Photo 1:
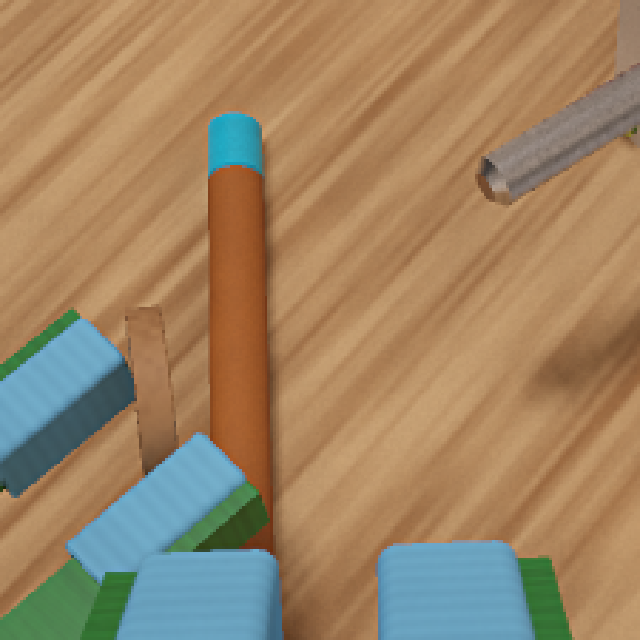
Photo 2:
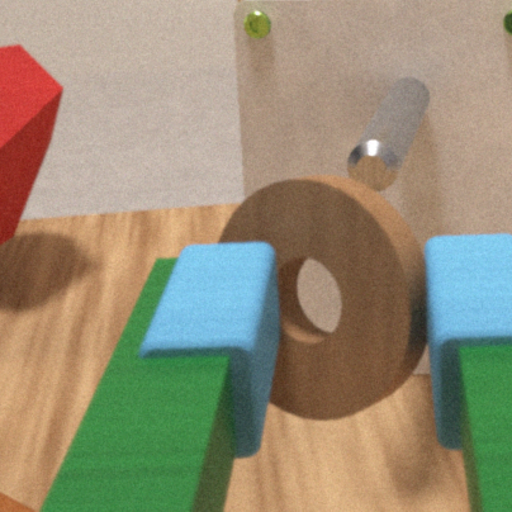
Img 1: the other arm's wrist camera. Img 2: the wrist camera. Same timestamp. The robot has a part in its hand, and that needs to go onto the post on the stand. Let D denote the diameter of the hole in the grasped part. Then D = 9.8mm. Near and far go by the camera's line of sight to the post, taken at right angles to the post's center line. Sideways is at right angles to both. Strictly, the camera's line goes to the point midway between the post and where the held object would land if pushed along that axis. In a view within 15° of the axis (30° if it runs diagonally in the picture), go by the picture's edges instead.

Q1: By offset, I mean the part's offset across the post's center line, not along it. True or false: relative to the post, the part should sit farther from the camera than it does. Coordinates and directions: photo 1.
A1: True
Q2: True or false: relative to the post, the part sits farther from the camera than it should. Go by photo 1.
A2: False
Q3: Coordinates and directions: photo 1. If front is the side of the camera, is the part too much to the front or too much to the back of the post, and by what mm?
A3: Too much to the front, 4.2 mm.
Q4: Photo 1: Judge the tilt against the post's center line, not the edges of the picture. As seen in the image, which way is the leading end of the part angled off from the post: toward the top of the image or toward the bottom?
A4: bottom
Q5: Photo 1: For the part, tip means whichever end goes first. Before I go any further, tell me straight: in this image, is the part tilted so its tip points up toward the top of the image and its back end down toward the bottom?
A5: No
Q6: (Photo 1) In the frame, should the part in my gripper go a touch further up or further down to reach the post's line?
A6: up
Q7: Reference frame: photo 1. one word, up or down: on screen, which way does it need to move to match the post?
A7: up
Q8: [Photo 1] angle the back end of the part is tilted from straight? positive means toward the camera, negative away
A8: -6°
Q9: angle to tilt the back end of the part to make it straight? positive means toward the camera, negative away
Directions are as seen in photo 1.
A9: +6°
